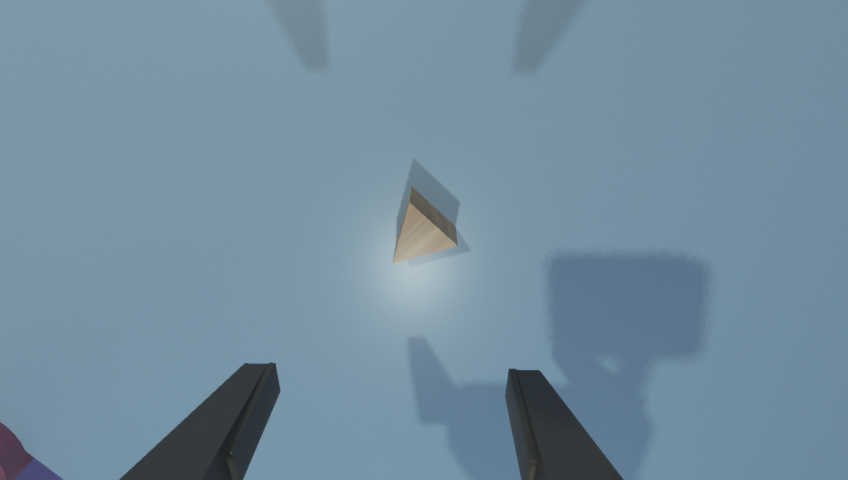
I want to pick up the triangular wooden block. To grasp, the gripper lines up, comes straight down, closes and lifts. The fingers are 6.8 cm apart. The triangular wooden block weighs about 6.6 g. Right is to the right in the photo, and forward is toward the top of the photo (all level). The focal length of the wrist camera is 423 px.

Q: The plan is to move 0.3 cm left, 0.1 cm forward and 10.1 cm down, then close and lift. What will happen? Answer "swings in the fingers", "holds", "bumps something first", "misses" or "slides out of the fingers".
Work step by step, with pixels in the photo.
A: Open fingertips: [337, 230] and [470, 232]
Their height above the table: 1.1 cm
Way in: clear.
The fingers overlap it by 1.2 cm from their tips.
Width at the pads: 3.0 cm
Once gripped, the pads press on it about 10° from head-on.
Weight: about 6.6 g
Center of mass: [420, 228], 0.5 cm horizontally from the middle of where it's gripped
The pads can hold that.
Answer: holds
